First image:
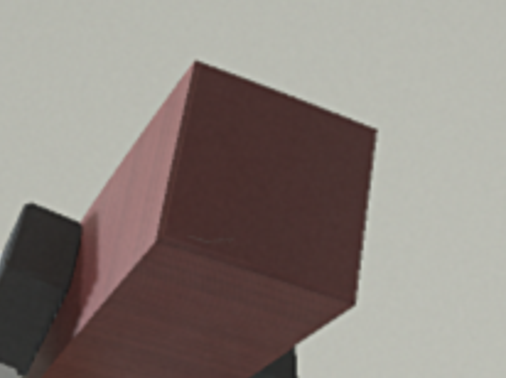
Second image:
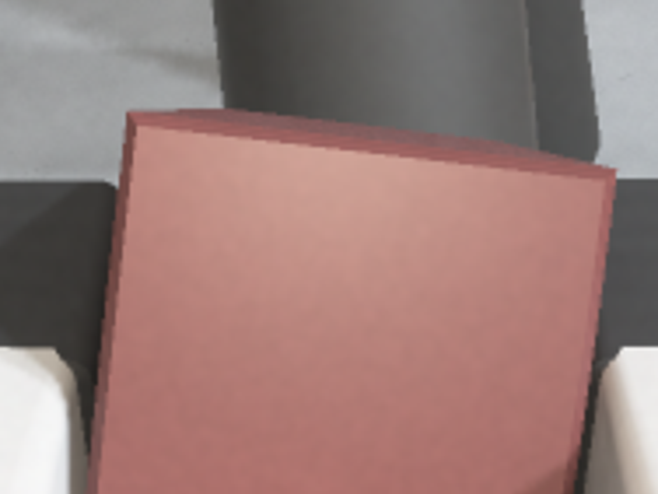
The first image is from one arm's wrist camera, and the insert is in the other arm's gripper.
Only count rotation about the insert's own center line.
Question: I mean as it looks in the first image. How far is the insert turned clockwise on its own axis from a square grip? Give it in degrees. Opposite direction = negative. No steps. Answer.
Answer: -7
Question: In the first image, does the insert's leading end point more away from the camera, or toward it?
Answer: toward
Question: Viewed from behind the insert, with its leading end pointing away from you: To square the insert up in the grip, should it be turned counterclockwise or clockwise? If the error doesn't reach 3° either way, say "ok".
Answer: counterclockwise
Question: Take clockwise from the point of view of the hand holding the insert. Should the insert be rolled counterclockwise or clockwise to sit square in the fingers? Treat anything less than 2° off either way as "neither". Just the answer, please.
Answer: counterclockwise
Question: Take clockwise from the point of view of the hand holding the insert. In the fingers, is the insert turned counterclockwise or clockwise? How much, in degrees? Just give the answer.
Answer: 7° clockwise
